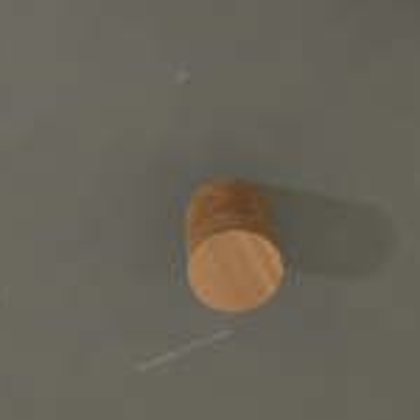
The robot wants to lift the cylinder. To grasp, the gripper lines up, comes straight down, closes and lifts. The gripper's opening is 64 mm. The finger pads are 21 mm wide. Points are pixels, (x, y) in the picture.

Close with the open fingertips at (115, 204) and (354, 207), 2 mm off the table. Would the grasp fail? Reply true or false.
false
